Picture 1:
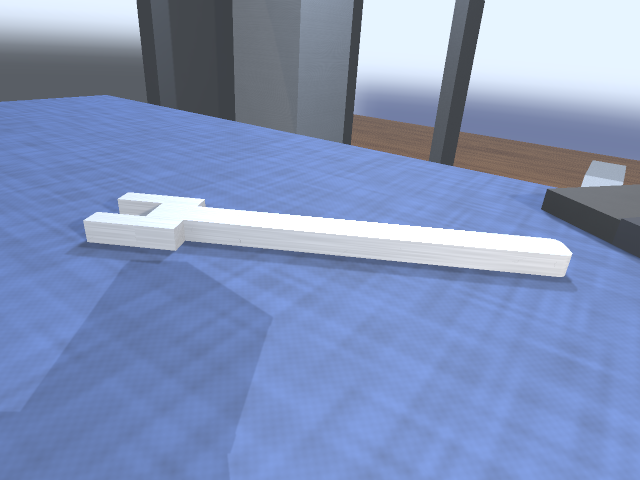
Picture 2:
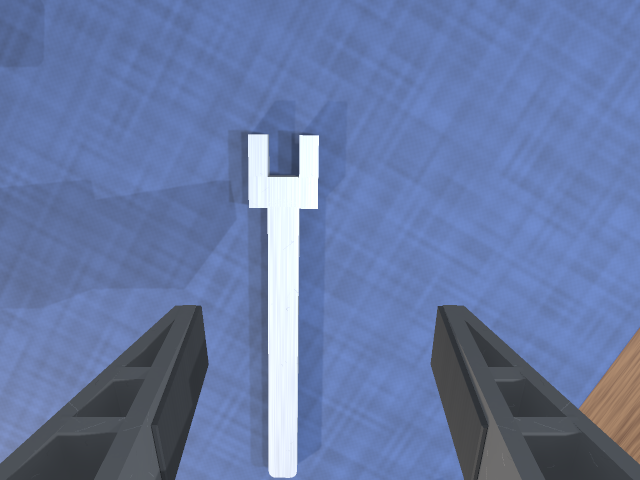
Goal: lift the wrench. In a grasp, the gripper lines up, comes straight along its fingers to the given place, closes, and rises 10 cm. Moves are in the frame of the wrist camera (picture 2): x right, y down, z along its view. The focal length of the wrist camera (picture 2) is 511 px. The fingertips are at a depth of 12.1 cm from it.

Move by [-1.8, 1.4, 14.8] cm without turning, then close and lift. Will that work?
Yes

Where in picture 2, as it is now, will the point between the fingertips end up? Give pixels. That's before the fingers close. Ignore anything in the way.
[286, 309]

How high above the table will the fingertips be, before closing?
0.8 cm
